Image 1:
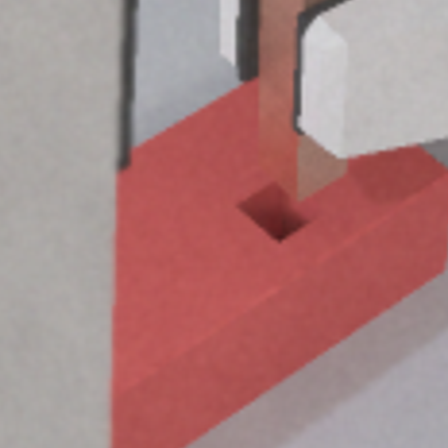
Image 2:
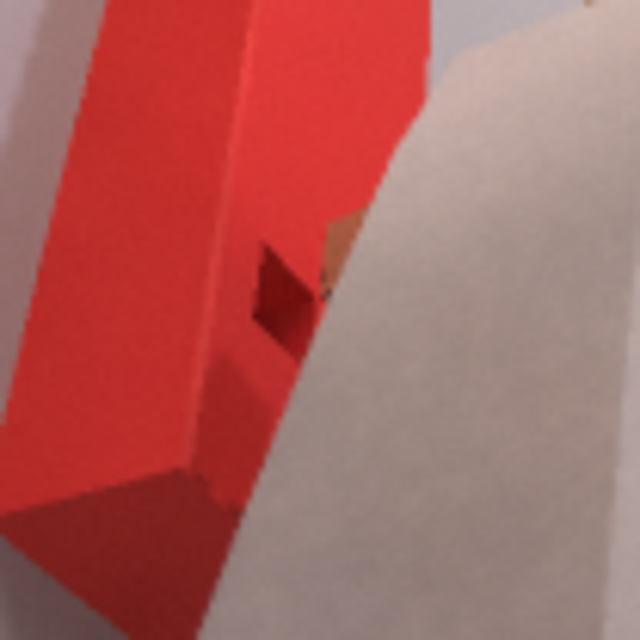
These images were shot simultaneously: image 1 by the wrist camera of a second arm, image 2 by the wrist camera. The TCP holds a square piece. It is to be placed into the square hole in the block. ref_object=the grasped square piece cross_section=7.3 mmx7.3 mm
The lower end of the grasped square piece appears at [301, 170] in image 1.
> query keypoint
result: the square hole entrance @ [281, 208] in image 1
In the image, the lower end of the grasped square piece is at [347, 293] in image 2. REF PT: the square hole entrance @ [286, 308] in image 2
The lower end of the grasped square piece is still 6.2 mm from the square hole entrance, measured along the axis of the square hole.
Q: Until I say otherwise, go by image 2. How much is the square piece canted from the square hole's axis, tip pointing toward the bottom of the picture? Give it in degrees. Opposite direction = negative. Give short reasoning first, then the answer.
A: Tip at [347, 293]
10 mm back along its center line: [465, 239]
If it were straight, that would be at [469, 252]
The difference has a component of 13.1 px toward the top of the picture
At about 14.23 px/mm, that's 13.1 / 14.23 = 0.9 mm
Its tail end leans asin(0.9 / 10) = 5° that way, so its tip points toward the bottom of the picture
=> 5
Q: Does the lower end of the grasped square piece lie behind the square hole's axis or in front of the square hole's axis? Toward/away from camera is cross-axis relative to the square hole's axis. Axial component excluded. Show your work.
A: Image 2: tip at [347, 293], square hole at [286, 308]
Image 1: tip at [301, 170], square hole at [281, 208]
Let g be the gap along the axis, d the offset away from image 2's camera, and s the offset downward in image 2
s ≈ 0.3 mm
In image 2 it looks 4.5 mm out along the axis: 0.89 g + 0.46 d = 4.5
In image 1 it looks 2.2 mm across the axis (right is positive): -1.0 d + 0.01 s = 2.2
Solving: g = 6.2 mm, d = -2.2 mm
=> in front
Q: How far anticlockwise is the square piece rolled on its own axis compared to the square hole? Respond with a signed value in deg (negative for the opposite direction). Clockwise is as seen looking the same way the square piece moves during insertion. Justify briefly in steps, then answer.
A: Across its tip, its midline runs from [321, 265] to [371, 319]
Matched to the square hole, that would run from [321, 268] to [371, 317]
So it's rolled about 4° clockwise
=> -4
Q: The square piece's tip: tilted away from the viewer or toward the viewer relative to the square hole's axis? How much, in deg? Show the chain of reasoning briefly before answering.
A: Tip at [347, 293]
10 mm back along its center line: [465, 239]
If it were straight, that would be at [469, 252]
The difference has a component of 0.6 px away from the viewer
At about 5.2 px/mm, that's 0.6 / 5.2 = 0.1 mm
Its tail end leans asin(0.1 / 10) = 1° that way, so its tip points toward the viewer
=> toward, 1°
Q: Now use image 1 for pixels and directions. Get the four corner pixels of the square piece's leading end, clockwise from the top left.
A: [263, 166], [306, 141], [340, 175], [297, 201]
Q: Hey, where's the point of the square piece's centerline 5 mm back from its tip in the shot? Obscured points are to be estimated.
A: [302, 143]
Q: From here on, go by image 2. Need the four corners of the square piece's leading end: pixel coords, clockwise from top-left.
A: [323, 235], [373, 289], [370, 351], [319, 297]
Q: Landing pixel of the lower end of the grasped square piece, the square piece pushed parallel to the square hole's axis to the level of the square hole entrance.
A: [274, 316]
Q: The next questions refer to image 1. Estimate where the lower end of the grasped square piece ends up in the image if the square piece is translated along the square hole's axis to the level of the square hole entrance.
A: [300, 207]
